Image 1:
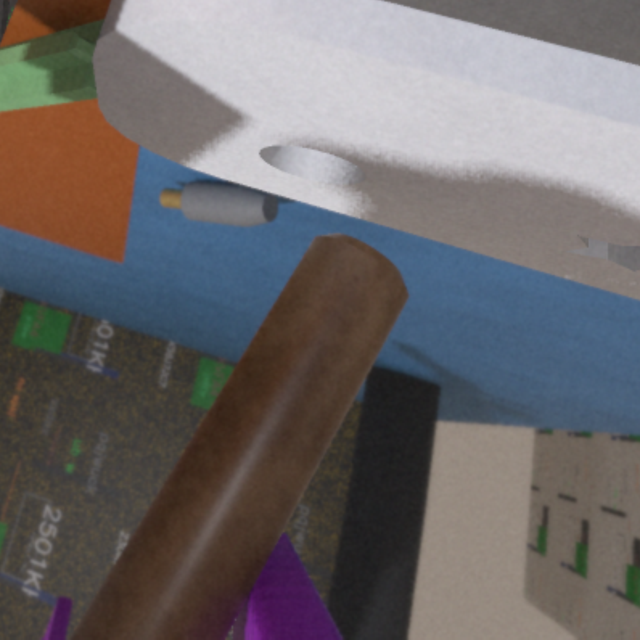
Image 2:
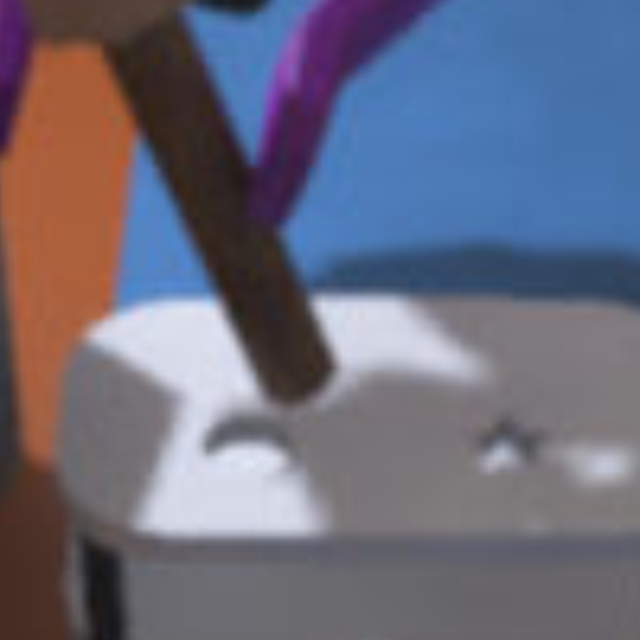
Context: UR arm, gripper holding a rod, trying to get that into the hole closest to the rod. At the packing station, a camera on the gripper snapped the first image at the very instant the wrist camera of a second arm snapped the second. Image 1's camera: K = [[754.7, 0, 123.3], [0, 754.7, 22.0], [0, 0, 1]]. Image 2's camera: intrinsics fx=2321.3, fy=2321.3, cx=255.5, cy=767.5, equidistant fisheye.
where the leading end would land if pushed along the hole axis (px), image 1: (378, 179)
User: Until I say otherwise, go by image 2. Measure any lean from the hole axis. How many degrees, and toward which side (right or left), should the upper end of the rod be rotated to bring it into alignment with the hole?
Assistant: 20° to the right
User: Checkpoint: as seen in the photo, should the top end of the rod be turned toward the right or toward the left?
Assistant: right
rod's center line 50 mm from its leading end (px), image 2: (136, 19)
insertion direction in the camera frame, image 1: [0.29, -0.87, 0.39]
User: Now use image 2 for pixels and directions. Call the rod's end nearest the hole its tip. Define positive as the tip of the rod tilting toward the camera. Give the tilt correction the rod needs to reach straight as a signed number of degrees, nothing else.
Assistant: -3
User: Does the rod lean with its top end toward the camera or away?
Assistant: away
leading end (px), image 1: (365, 257)
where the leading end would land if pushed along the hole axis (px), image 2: (301, 435)
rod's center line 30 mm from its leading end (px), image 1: (184, 571)
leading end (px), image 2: (302, 384)
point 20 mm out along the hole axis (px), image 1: (269, 375)
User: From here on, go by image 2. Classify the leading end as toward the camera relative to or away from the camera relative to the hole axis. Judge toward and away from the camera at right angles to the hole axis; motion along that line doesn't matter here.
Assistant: away
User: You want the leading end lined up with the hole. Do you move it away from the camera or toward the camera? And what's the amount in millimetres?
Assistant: toward, 2 mm
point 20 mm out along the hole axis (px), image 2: (245, 307)
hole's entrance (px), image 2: (247, 444)
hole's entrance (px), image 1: (311, 165)
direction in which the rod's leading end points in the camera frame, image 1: [0.60, -0.71, 0.37]
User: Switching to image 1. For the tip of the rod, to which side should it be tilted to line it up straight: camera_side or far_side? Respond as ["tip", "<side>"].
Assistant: ["tip", "camera_side"]
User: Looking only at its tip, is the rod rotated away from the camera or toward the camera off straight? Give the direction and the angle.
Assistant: Away from the camera, 7°
